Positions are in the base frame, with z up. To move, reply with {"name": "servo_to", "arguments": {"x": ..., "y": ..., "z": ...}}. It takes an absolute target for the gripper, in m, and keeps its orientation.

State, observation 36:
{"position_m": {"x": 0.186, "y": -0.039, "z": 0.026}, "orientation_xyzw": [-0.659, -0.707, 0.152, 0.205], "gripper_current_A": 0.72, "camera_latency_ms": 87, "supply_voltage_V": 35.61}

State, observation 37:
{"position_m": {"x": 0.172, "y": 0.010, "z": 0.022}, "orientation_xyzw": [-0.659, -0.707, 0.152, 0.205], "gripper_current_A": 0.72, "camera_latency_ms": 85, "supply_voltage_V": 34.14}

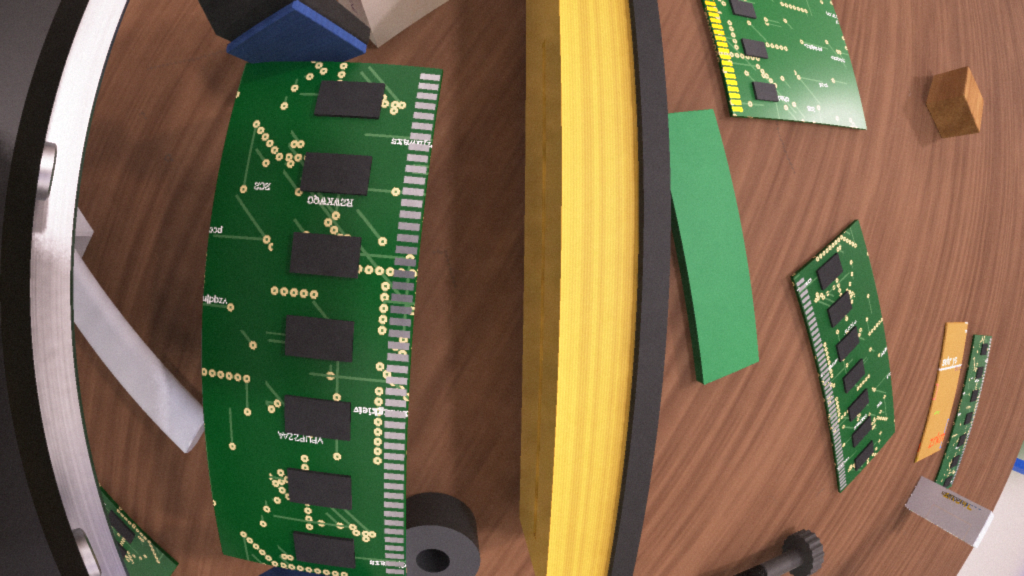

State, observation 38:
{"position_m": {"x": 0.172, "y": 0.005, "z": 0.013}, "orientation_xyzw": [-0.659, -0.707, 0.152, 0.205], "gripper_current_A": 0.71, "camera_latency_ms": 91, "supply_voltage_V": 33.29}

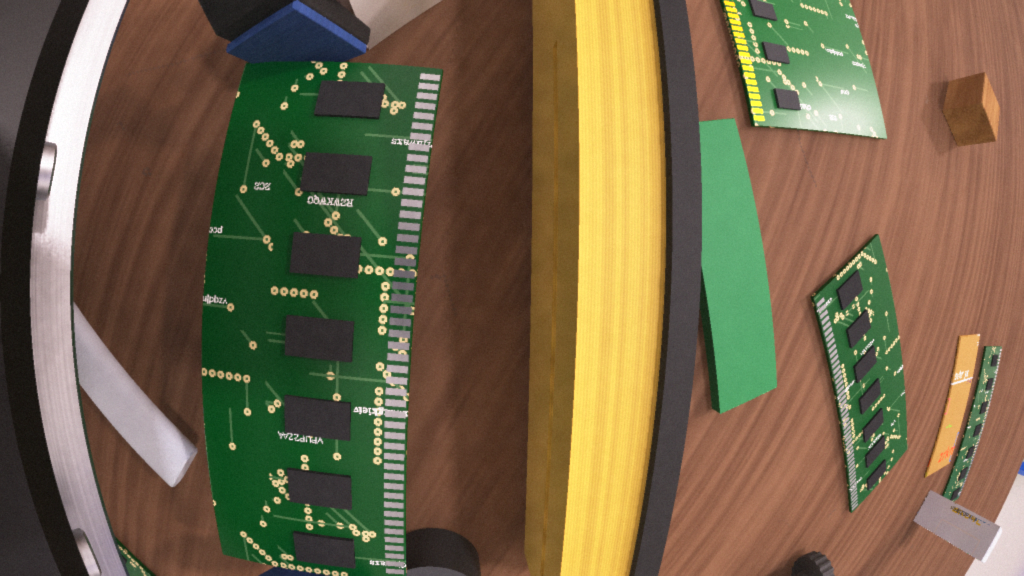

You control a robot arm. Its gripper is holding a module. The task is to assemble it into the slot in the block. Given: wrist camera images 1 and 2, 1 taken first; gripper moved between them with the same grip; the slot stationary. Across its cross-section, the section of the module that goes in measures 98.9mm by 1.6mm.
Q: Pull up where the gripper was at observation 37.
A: {"x": 0.172, "y": 0.010, "z": 0.022}
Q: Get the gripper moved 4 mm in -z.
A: {"name": "servo_to", "arguments": {"x": 0.172, "y": 0.005, "z": 0.009}}
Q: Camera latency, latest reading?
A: 91 ms
